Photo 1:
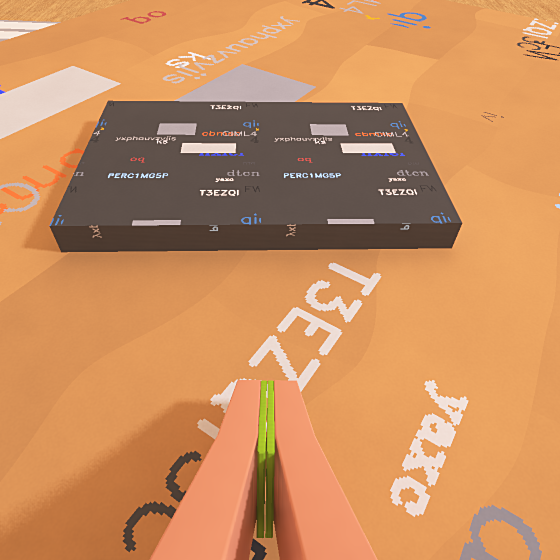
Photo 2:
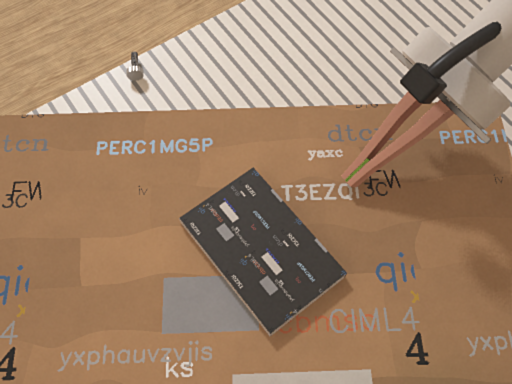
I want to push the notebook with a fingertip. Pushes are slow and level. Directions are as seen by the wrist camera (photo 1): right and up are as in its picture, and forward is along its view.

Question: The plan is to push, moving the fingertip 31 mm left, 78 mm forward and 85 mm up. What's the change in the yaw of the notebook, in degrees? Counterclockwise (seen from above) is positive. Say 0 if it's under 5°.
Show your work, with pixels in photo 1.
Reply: The push goes from [266, 413] to [199, 160].
In photo 1, it goes mostly up.
The center of mass is at [259, 165].
The push's line passes left of the center of mass.
Pushing up, left of the center of mass, turns it clockwise.
Answer: -24
